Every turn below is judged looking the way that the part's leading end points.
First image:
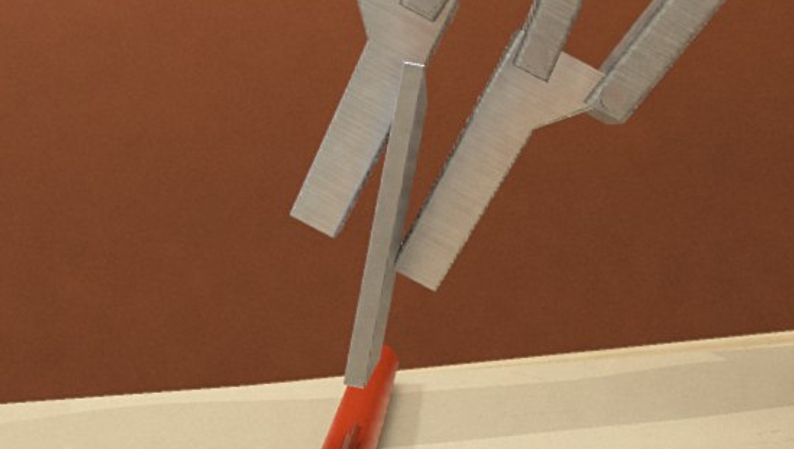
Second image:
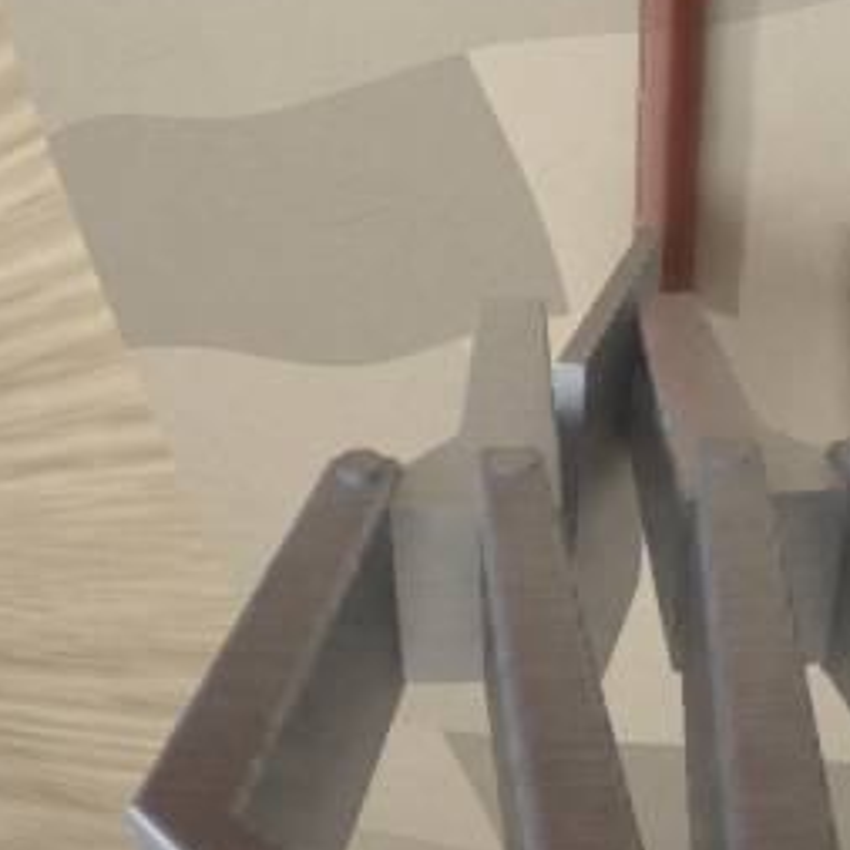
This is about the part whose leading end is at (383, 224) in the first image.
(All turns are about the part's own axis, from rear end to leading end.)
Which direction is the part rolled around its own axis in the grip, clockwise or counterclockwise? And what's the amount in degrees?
clockwise, 17°
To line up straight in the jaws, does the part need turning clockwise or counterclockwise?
counterclockwise
